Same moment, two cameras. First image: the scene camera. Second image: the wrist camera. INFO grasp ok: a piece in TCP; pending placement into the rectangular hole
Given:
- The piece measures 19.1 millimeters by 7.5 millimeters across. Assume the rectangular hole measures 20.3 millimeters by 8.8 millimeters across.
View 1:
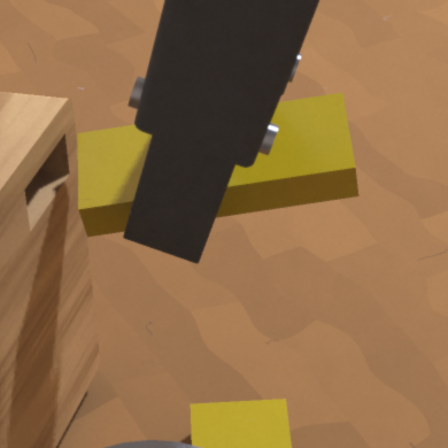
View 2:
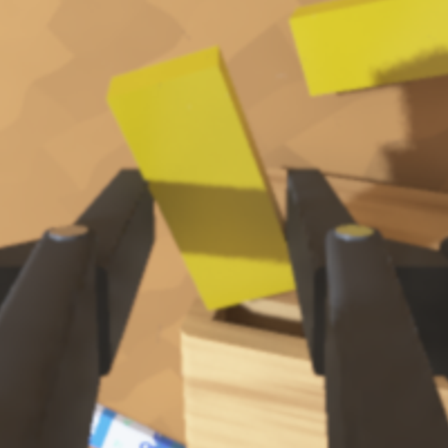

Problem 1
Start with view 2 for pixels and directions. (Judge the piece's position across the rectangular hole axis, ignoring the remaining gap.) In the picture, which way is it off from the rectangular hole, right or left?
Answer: left
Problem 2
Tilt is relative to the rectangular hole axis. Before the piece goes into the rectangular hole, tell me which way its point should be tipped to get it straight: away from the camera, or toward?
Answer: Toward
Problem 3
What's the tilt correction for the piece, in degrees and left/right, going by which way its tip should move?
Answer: 18° left
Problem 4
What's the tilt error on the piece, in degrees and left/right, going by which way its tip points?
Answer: 18° right
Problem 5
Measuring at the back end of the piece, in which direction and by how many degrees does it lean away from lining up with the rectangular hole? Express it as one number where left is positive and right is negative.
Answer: +18°
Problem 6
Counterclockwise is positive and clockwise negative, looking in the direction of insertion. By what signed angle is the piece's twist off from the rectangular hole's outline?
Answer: +16°
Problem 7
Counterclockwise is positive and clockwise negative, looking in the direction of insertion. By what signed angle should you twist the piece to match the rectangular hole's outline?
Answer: -16°
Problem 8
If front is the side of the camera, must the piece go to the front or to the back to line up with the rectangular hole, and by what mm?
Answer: To the front, 2.6 mm.
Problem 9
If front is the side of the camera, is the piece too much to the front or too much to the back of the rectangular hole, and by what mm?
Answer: Too much to the back, 2.6 mm.
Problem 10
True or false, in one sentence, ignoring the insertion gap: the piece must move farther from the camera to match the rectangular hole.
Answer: False, it must not move farther from the camera.
